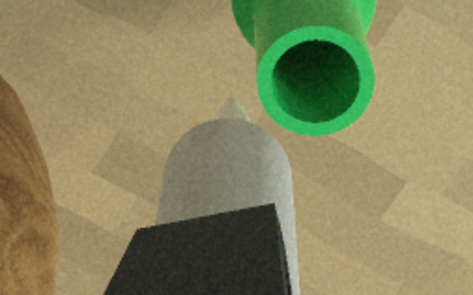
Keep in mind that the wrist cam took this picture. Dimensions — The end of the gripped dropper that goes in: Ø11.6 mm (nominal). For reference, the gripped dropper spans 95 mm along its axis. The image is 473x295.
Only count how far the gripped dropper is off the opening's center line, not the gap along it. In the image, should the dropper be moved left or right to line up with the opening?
Right
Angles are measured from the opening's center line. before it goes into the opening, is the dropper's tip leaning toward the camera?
no
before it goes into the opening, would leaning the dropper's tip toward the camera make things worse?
no
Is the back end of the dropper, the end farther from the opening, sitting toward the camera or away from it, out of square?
Toward the camera
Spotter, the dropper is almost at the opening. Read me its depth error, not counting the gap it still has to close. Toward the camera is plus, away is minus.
+0.9 mm
